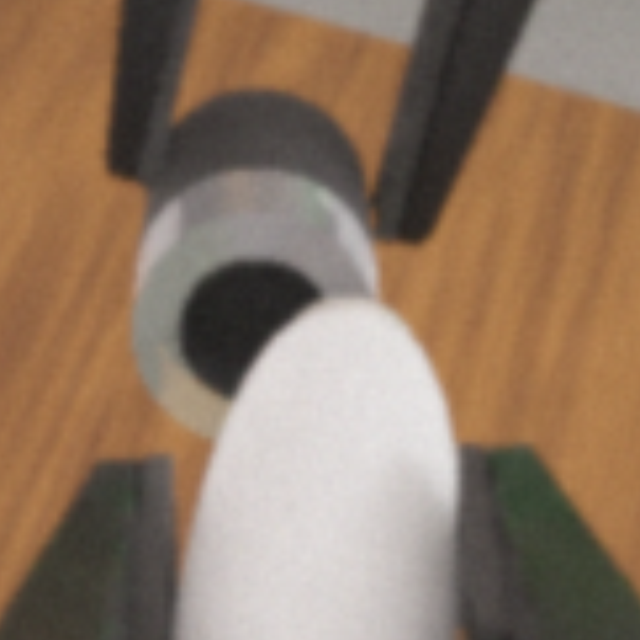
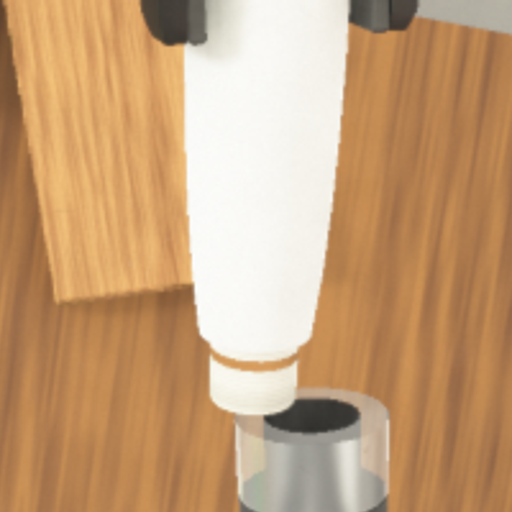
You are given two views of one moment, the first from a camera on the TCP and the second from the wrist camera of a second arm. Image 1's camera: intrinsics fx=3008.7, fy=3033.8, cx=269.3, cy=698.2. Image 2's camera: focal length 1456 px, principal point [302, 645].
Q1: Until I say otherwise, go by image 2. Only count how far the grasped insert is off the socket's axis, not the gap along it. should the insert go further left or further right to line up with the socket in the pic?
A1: further right
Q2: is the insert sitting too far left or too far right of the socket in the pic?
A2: too far left
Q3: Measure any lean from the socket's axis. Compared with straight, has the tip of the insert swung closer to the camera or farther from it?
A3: farther
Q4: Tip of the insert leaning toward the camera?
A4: No
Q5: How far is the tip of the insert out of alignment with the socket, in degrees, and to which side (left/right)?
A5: 4 degrees, left
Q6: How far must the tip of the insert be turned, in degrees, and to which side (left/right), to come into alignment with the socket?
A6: 4 degrees, right
